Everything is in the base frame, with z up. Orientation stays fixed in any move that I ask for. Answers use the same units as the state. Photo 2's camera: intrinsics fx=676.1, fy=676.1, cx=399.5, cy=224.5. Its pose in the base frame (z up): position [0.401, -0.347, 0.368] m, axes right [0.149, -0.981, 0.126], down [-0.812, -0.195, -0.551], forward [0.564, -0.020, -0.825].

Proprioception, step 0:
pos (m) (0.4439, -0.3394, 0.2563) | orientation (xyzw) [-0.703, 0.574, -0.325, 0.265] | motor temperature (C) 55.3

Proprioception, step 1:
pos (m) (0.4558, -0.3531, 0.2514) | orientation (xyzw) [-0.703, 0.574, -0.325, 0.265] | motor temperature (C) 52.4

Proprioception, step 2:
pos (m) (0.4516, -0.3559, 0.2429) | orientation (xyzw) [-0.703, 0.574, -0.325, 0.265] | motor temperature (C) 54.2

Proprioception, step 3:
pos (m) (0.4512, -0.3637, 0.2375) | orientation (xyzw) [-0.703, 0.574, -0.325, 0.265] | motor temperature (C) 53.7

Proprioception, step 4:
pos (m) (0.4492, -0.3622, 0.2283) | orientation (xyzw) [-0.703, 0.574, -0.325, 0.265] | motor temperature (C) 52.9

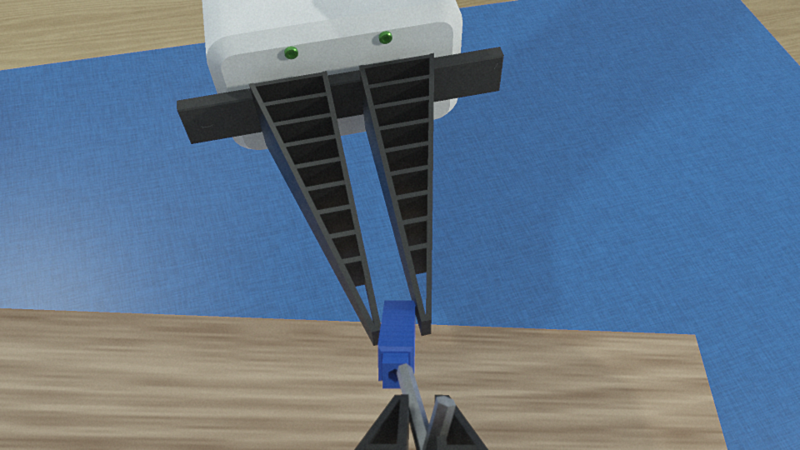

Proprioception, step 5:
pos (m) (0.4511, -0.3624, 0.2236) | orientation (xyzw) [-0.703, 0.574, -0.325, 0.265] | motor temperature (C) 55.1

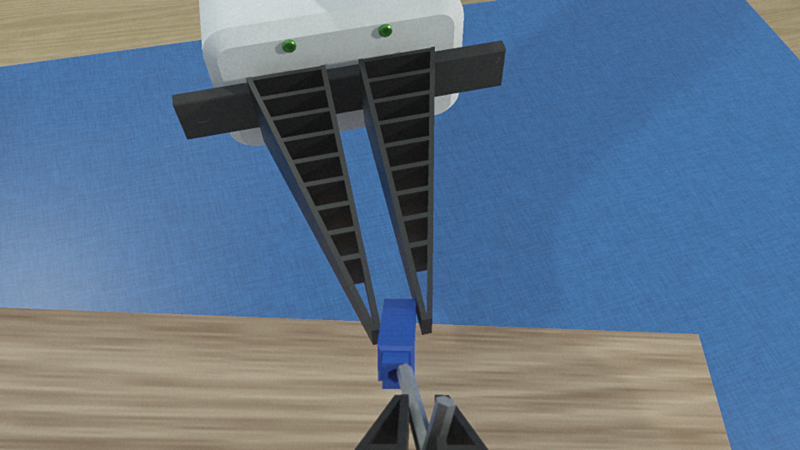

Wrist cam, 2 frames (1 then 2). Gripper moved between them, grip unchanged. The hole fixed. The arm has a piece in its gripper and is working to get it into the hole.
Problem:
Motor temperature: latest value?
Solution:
55.1 C
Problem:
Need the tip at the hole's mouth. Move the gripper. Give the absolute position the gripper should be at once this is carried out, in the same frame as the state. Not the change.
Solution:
(0.4499, -0.3605, 0.2216)
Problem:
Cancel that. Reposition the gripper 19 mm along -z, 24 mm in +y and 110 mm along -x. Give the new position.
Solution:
(0.3411, -0.3384, 0.2046)
